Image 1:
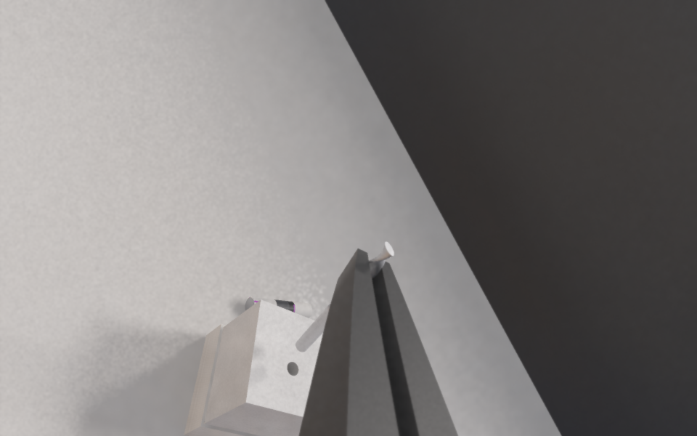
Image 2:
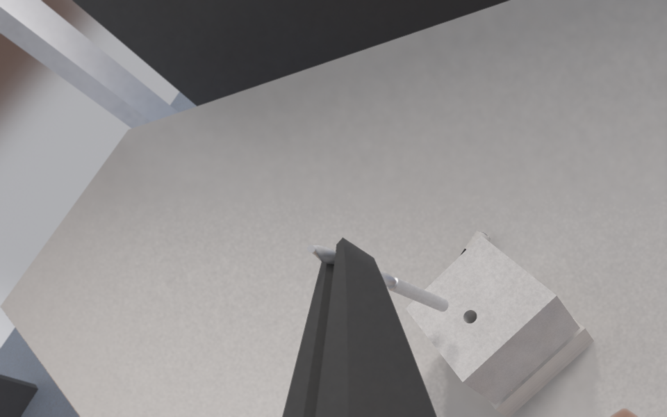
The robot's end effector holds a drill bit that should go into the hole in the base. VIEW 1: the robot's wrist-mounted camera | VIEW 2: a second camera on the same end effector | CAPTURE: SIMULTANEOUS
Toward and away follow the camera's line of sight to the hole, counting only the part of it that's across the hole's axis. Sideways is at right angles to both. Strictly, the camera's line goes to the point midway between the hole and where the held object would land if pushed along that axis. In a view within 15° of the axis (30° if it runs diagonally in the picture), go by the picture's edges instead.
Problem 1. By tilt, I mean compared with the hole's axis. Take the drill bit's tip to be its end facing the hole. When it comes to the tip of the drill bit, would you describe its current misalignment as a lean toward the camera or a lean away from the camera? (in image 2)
Toward

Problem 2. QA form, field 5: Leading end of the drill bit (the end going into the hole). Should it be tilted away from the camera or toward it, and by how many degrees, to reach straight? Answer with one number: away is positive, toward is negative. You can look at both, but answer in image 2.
4.2°

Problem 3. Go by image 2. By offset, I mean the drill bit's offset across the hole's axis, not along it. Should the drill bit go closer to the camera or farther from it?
Closer

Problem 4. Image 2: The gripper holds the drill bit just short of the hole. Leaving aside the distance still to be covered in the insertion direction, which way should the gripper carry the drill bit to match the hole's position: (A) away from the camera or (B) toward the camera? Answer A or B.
B

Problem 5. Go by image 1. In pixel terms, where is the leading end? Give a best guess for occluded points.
(301, 346)

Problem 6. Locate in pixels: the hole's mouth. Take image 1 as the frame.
(292, 368)

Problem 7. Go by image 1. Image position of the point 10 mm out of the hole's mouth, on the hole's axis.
(305, 361)

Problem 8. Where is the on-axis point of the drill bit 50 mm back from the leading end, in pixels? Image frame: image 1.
(353, 288)

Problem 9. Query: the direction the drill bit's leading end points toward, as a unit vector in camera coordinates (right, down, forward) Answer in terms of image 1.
[-0.46, 0.62, 0.63]

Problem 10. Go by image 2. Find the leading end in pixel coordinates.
(444, 305)

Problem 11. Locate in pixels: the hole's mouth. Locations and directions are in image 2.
(470, 316)

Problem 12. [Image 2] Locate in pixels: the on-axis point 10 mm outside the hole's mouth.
(460, 308)

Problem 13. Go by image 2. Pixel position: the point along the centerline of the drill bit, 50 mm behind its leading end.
(363, 271)

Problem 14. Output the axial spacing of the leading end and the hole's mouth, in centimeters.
1.2 cm

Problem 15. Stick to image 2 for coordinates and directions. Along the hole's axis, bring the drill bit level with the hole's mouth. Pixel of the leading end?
(455, 316)

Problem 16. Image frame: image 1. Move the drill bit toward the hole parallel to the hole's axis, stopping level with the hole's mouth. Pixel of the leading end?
(285, 355)
